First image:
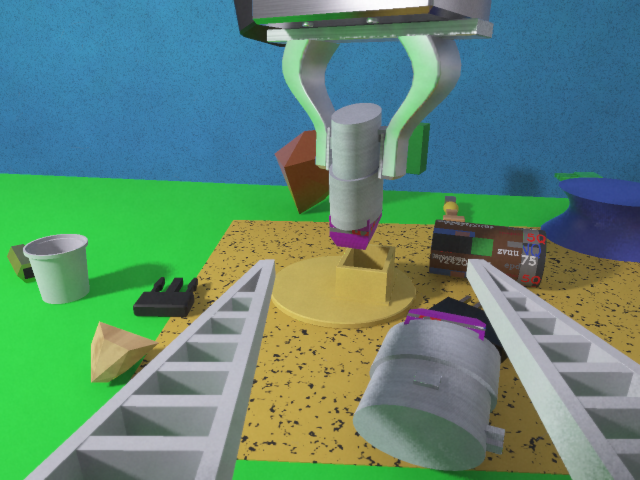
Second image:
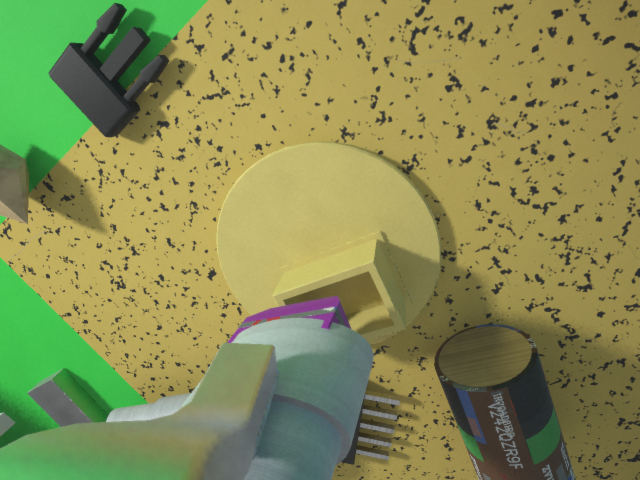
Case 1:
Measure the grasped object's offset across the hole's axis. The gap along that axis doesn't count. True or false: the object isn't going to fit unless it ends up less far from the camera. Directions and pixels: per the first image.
False
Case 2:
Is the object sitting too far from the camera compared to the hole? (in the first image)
No
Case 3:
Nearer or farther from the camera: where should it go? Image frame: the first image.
farther
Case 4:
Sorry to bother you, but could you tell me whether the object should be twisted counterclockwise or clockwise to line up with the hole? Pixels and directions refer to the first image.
Counterclockwise
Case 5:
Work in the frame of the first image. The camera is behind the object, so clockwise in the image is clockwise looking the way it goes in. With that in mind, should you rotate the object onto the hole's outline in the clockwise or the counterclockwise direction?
Rotate it in the counterclockwise direction.
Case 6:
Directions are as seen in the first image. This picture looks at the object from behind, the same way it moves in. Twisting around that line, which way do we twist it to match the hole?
Counterclockwise.
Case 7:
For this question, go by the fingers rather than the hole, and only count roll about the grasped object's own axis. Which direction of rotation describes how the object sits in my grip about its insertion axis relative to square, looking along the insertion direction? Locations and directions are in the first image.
Counterclockwise
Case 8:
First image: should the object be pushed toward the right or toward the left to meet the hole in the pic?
toward the right
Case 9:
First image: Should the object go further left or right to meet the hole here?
right
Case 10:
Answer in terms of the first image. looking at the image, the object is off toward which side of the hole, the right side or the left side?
the left side
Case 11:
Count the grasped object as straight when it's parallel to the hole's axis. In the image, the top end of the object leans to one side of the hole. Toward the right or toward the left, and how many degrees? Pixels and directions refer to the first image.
Toward the left, 2°
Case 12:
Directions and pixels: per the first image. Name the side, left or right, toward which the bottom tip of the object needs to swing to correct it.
left
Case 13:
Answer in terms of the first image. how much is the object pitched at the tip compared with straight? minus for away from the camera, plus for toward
-7°
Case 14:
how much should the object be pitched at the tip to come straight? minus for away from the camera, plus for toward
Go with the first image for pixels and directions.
+7°
